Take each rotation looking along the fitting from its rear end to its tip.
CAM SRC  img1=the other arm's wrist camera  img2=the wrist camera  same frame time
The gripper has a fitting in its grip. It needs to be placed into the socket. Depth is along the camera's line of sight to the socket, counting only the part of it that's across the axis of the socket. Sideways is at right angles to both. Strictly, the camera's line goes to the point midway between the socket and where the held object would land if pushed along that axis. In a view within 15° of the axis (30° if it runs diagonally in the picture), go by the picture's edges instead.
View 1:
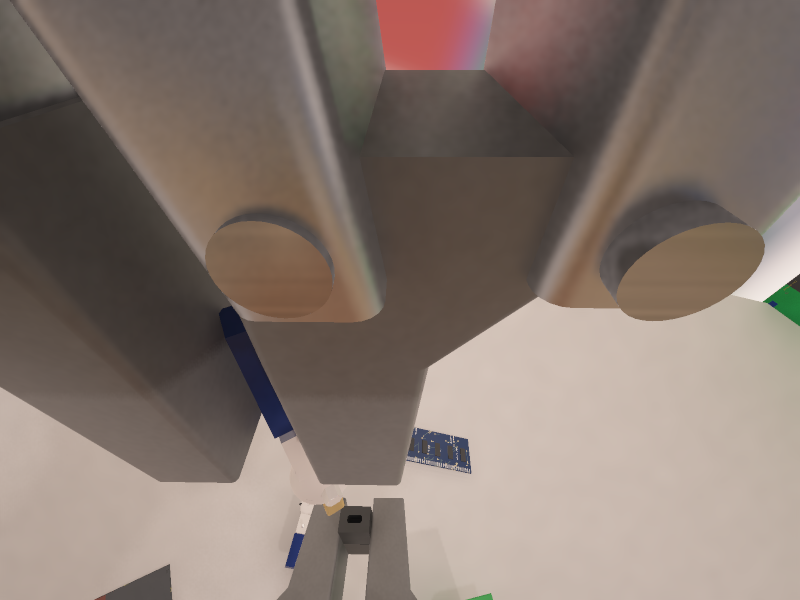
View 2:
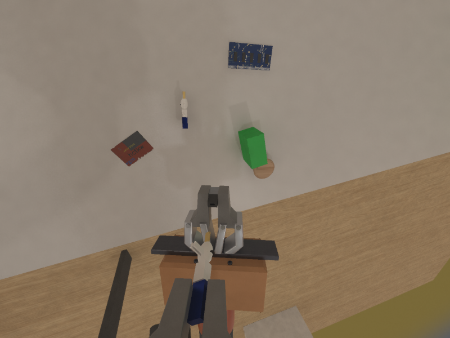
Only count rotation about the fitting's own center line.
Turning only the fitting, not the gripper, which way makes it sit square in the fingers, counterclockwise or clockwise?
clockwise
